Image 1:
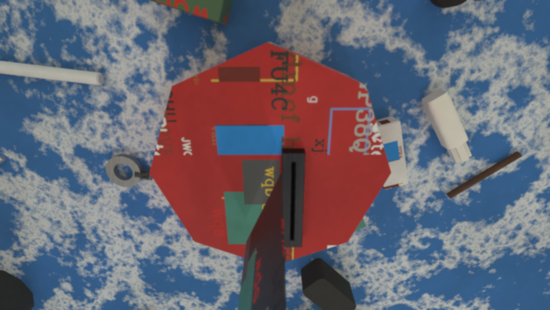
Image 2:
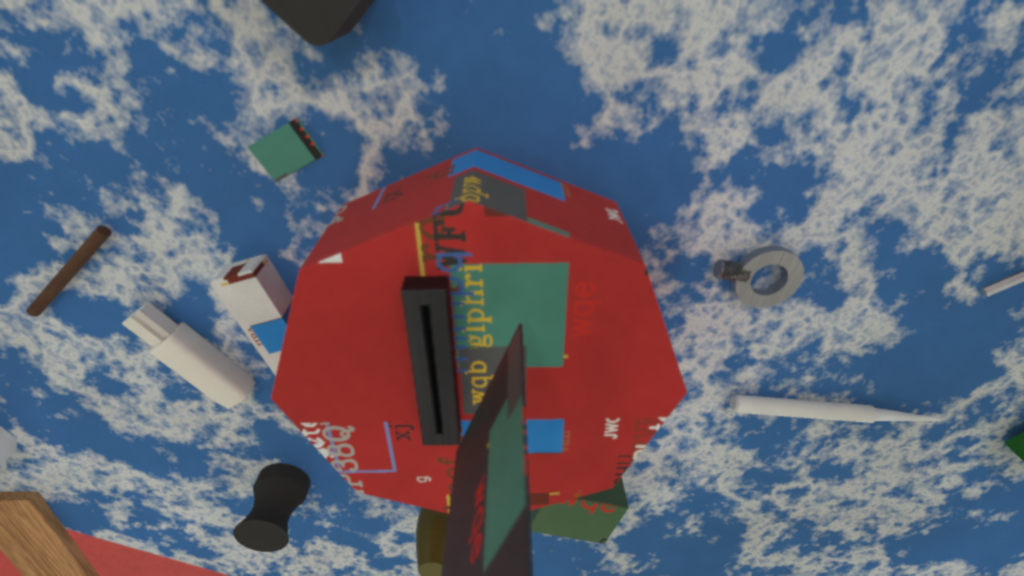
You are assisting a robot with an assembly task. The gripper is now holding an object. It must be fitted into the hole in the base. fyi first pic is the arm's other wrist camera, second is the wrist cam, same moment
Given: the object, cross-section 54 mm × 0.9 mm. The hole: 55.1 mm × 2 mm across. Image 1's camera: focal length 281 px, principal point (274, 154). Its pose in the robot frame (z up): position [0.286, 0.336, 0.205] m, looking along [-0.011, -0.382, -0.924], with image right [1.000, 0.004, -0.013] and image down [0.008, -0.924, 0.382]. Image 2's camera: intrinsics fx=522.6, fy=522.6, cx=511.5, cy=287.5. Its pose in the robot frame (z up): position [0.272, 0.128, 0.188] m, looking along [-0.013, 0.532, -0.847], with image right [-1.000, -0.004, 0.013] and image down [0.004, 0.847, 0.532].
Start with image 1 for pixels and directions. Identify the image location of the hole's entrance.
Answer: (292, 204)

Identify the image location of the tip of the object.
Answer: (262, 210)

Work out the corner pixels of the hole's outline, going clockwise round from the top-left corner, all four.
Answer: (291, 163), (295, 163), (293, 240), (290, 240)

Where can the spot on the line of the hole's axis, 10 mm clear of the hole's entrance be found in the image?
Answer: (293, 213)

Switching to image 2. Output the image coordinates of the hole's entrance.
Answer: (433, 376)

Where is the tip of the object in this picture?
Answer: (487, 391)

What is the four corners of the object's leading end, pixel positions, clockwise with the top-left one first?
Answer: (517, 326), (520, 327), (460, 447), (457, 446)

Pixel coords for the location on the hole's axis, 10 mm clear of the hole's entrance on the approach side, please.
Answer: (429, 398)

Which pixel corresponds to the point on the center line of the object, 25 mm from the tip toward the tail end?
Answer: (483, 448)

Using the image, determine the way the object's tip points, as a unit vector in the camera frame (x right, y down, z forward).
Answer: [-0.01, -0.46, 0.89]

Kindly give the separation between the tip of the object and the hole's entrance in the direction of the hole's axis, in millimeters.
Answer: 6.9

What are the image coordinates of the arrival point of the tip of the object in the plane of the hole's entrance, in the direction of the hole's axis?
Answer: (487, 376)

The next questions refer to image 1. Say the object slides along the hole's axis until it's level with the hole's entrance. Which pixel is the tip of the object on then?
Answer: (263, 203)

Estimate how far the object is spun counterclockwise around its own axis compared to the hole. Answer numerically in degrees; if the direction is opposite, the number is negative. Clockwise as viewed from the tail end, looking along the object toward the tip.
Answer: -23.2

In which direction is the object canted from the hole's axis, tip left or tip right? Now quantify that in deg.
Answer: 0.5 degrees left

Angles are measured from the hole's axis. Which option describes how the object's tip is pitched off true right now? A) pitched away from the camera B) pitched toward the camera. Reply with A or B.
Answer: B

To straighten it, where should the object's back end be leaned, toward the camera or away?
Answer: It should be leaned toward the camera.

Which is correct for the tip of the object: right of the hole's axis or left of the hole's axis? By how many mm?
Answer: 17.8 mm left
